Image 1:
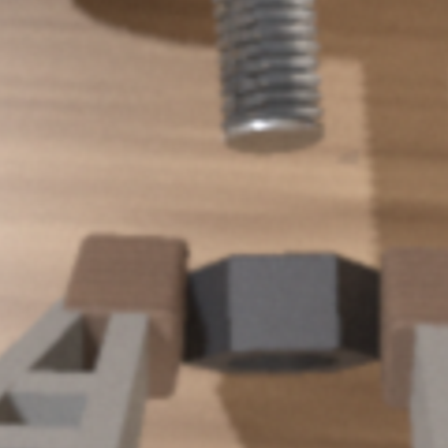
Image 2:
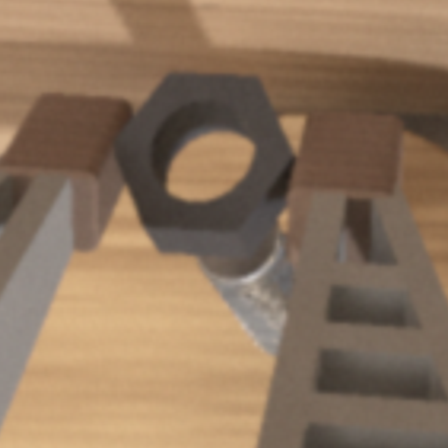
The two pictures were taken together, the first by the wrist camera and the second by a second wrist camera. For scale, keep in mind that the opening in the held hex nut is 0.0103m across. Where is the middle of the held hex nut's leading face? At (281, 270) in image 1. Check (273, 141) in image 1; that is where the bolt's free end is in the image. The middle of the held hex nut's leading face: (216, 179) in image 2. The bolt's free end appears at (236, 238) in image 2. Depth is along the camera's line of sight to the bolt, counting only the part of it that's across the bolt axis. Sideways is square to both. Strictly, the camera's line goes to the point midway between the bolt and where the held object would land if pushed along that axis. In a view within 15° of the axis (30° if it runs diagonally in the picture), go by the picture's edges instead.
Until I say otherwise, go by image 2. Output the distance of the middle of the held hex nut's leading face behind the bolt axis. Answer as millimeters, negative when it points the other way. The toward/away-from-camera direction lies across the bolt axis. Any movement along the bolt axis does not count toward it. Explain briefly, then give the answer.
Image 2: leading end at (216, 179), bolt at (236, 238)
Image 1: leading end at (281, 270), bolt at (273, 141)
Let g be the gap along the axis, d the offset away from image 2's camera, and s the offset to the right in image 2
s ≈ 1.4 mm
In image 2 it looks 6.1 mm out along the axis: 0.37 g + 0.93 d - 0.01 s = 6.1
In image 1 it looks 11.9 mm out along the axis: 0.97 g + 0.21 d + 0.16 s = 11.9
Solving: g = 11.6 mm, d = 2.0 mm
Answer: 2.0
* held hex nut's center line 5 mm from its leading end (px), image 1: (282, 324)
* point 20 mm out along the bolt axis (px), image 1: (287, 356)
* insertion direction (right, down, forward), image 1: [-0.07, -0.95, 0.31]
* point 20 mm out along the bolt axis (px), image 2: (195, 172)
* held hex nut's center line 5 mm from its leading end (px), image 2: (208, 162)
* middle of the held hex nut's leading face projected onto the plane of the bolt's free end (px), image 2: (239, 217)
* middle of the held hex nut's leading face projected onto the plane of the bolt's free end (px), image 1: (273, 147)
